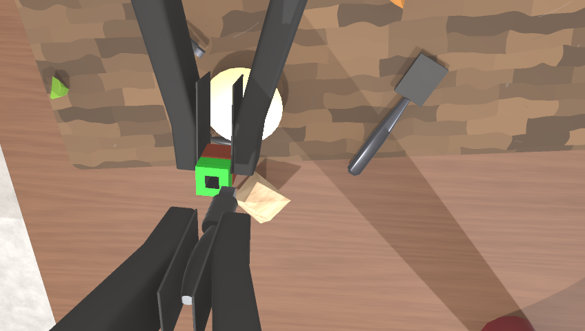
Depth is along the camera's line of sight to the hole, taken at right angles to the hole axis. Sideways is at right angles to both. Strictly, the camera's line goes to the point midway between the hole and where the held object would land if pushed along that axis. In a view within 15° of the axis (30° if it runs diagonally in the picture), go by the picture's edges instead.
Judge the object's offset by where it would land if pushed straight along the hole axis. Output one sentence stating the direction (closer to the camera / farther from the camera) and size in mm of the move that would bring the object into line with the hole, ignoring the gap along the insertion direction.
Move it 4 mm farther from the camera.

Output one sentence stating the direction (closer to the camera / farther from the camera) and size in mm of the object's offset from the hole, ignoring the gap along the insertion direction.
The object is 4 mm closer to the camera.

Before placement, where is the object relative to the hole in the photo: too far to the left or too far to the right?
It's too far to the right.
